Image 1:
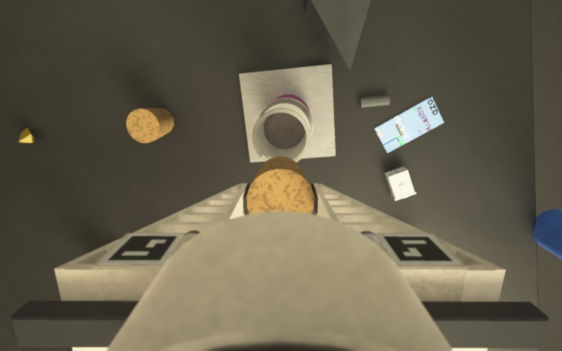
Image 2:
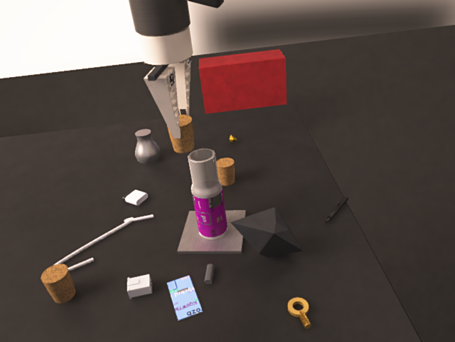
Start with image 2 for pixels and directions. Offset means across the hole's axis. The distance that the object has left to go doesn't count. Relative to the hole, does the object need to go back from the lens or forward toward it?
Forward toward the lens, 8 mm.
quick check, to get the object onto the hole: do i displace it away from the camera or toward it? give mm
toward the camera, 8 mm
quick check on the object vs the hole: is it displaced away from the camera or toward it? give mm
away from the camera, 8 mm
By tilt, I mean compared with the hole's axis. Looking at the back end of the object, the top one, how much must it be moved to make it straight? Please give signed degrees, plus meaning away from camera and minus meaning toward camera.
+4°
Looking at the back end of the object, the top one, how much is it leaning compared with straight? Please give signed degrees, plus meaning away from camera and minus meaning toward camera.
-4°
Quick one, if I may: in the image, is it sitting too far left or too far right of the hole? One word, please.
left
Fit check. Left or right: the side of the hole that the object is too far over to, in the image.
Left
